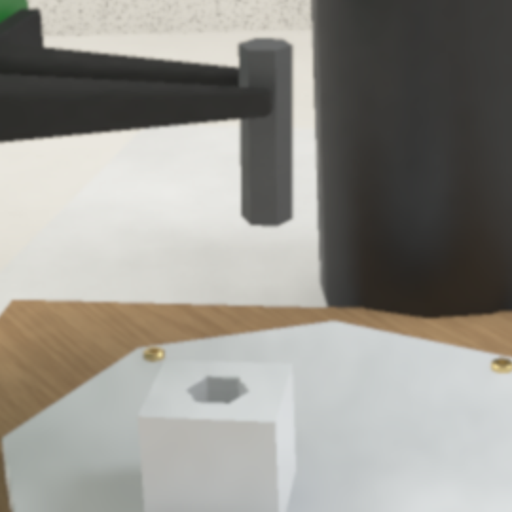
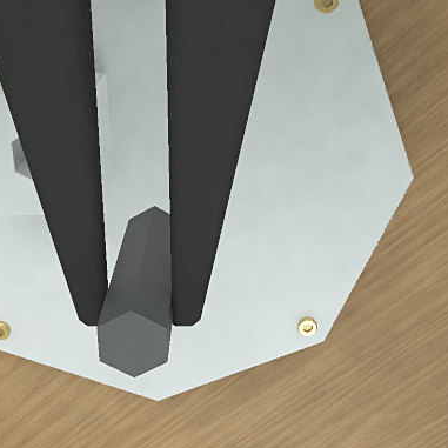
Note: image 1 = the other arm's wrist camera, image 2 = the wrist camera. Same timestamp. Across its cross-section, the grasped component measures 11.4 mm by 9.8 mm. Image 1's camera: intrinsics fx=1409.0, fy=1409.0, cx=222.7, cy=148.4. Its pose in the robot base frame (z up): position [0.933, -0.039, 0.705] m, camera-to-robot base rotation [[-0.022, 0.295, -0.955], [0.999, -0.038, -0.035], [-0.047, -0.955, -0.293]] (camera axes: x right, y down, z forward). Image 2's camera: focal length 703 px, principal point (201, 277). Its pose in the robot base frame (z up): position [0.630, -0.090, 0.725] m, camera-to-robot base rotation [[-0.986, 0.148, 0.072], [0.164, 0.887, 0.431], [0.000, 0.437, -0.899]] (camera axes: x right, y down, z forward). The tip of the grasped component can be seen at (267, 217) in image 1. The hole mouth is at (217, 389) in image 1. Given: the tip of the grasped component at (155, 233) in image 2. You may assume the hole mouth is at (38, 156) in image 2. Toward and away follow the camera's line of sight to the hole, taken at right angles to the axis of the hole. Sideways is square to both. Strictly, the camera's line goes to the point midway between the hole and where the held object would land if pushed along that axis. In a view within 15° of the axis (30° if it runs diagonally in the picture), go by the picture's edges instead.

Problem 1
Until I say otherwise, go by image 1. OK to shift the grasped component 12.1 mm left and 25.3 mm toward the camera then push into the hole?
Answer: Yes. It's already straight, so go ahead.
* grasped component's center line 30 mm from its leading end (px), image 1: (265, 84)
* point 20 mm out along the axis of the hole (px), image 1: (212, 298)
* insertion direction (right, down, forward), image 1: [0.05, 0.95, 0.29]
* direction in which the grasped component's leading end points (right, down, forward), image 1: [0.02, 0.95, 0.32]
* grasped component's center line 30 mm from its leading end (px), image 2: (138, 314)
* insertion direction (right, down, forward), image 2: [0.00, -0.44, 0.90]
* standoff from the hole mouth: 27.5 mm
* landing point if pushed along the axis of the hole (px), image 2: (162, 187)
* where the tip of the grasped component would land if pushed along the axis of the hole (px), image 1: (271, 334)

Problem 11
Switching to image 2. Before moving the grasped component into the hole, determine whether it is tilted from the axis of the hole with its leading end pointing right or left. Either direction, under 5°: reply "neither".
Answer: neither
